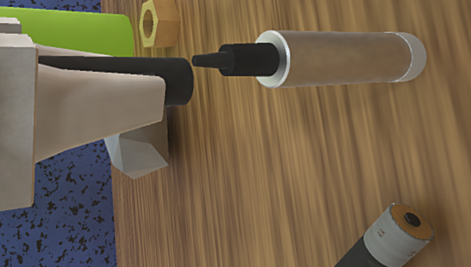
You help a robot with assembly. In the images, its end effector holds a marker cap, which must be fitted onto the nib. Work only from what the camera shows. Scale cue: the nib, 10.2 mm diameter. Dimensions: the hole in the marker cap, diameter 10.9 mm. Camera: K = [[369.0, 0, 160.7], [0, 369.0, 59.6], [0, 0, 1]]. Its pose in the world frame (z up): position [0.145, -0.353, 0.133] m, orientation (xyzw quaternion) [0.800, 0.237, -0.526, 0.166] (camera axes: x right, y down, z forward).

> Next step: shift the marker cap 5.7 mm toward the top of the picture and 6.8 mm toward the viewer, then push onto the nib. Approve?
Yes. It's already straight, so go ahead.
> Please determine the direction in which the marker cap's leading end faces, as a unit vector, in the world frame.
[-0.01, -0.04, -1.00]
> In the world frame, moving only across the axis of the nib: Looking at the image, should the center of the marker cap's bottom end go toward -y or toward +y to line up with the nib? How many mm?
+y, 8.6 mm
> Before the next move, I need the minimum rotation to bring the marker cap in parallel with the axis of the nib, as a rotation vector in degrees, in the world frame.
[2, -1, 0]
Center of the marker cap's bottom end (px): [182, 81]
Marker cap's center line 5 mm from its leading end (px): [166, 81]
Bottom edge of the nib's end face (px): [194, 66]
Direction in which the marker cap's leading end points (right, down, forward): [0.91, 0.01, 0.42]
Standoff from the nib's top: 0.4 mm
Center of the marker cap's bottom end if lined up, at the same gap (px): [193, 60]
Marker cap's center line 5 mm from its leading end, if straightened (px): [166, 82]
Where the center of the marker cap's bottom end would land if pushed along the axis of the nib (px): [183, 81]
